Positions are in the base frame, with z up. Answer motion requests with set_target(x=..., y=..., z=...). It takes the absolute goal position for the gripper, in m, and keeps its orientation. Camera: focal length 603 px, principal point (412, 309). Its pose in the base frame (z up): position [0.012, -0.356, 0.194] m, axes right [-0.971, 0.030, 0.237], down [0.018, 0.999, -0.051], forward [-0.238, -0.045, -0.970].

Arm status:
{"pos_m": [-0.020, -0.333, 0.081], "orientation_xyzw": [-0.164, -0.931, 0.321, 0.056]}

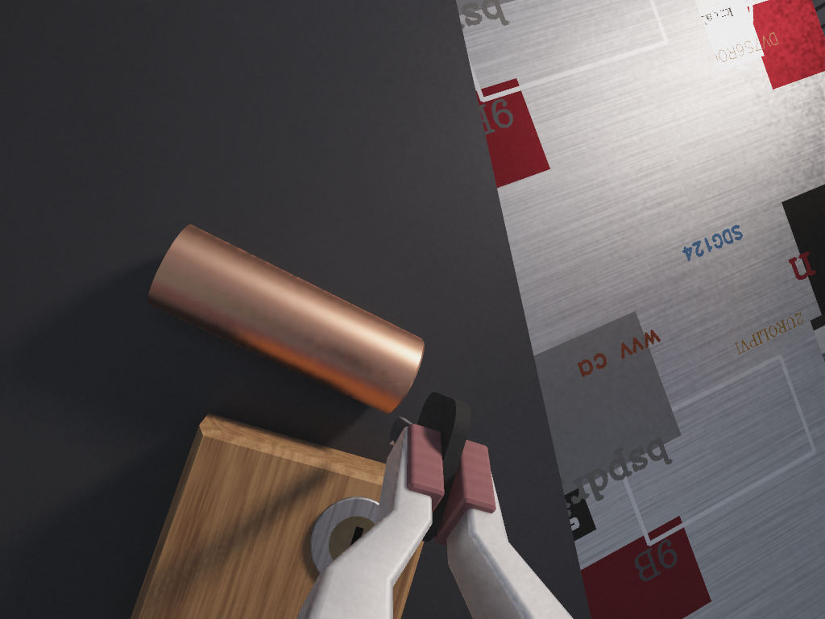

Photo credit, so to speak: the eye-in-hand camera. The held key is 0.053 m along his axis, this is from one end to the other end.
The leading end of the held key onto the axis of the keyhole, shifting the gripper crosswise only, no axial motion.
set_target(x=-0.010, y=-0.303, z=0.081)
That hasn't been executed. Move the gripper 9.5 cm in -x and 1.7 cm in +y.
set_target(x=-0.115, y=-0.316, z=0.081)
